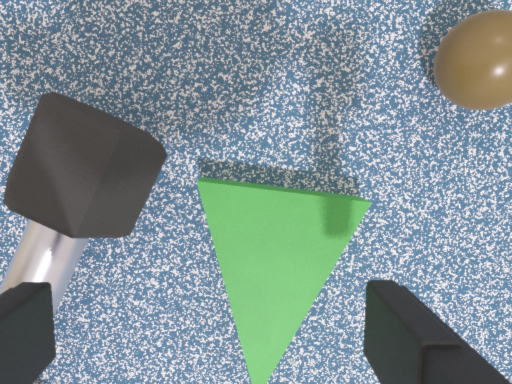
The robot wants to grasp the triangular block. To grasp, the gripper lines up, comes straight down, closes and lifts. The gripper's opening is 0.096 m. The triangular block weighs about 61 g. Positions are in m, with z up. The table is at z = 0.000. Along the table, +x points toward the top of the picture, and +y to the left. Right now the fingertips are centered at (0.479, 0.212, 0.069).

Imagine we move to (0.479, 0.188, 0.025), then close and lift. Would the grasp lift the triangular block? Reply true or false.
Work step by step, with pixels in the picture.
Open fingertips: (162, 272) and (387, 271)
Their height above the table: 0.025 m
Way in: clear.
Between the pads: nothing. They close 0.007 m short of it.
Answer: false

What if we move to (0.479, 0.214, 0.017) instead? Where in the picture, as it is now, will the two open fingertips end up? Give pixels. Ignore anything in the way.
(108, 265) and (325, 265)
